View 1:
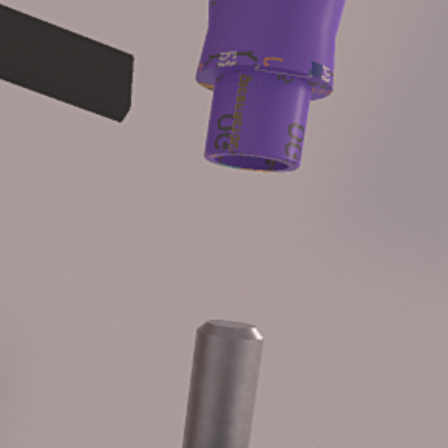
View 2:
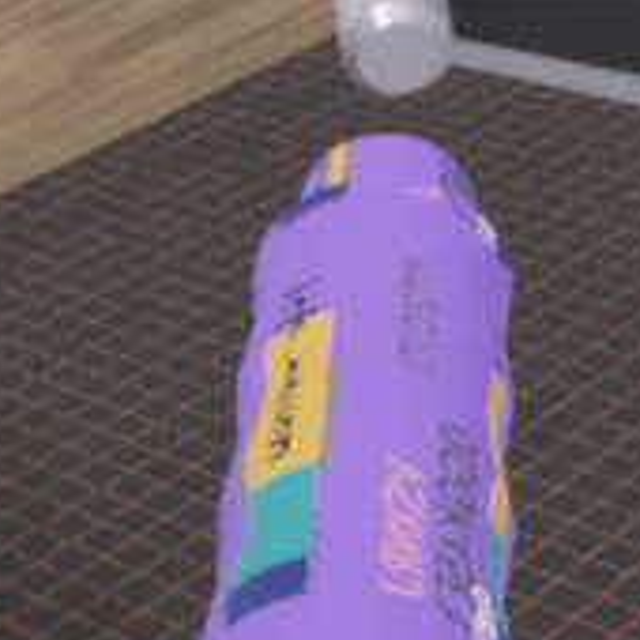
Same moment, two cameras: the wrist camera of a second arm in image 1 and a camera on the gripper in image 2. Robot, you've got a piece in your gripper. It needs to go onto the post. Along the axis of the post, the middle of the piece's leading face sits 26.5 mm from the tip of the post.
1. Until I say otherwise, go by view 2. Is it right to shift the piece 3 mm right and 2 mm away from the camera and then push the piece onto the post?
No. Tilt the piece's rear end 6° right and 5° away from the camera, pivoting on its leading end. Then make that move, and push it straight on.
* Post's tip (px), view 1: x=231, y=324
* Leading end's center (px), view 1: x=251, y=163
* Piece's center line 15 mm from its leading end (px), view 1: x=265, y=71
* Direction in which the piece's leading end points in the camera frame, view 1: [-0.14, 0.99, 0.07]
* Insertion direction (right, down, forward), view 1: [-0.09, 0.98, 0.20]
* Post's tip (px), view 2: x=398, y=57
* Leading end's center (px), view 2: x=387, y=207
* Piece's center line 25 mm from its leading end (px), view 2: x=375, y=368
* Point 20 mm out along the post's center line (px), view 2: x=416, y=173
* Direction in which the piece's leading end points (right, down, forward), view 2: [0.17, -0.61, 0.77]
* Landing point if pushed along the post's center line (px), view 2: x=365, y=49
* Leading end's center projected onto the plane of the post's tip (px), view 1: x=230, y=321
